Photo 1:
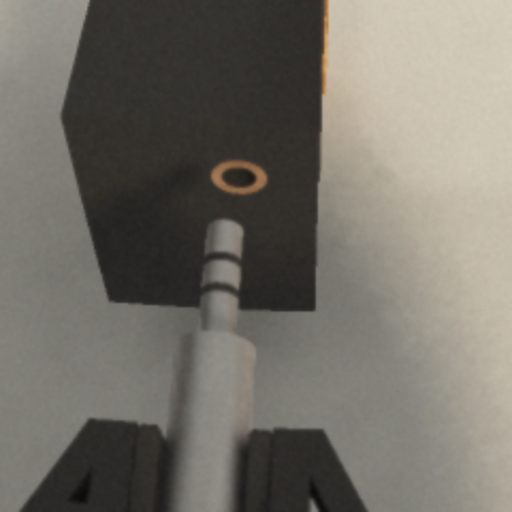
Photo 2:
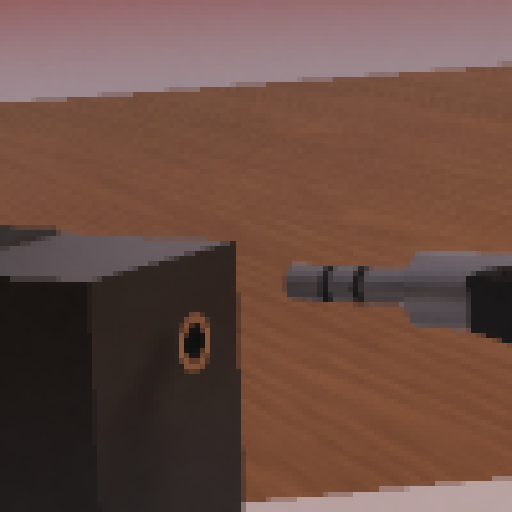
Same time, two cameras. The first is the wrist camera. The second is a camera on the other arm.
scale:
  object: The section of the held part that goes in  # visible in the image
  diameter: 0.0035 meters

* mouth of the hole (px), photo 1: (239, 177)
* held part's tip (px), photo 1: (225, 225)
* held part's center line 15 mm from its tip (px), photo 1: (214, 358)
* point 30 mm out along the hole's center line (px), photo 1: (220, 424)
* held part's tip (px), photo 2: (289, 281)
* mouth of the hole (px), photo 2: (194, 342)
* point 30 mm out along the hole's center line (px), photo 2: (471, 361)
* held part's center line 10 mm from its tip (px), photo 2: (382, 286)
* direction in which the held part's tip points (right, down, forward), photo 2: [-0.78, -0.08, 0.63]
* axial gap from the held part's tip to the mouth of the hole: 11 mm
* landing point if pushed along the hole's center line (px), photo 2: (190, 276)
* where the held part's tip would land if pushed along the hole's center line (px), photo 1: (233, 139)

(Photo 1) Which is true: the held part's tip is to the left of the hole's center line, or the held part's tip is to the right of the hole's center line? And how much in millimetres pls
1 mm left

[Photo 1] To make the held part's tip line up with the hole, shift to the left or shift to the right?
right

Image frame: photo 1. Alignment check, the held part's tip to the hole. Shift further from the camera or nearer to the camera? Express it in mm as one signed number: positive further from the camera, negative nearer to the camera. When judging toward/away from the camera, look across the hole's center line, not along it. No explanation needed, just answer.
+7

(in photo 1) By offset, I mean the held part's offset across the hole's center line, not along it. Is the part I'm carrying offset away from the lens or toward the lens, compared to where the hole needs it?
It's offset toward the lens.

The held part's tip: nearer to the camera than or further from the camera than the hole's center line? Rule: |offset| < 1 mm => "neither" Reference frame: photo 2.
nearer

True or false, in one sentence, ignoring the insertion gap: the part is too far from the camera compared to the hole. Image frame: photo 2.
False, it is not too far from the camera.
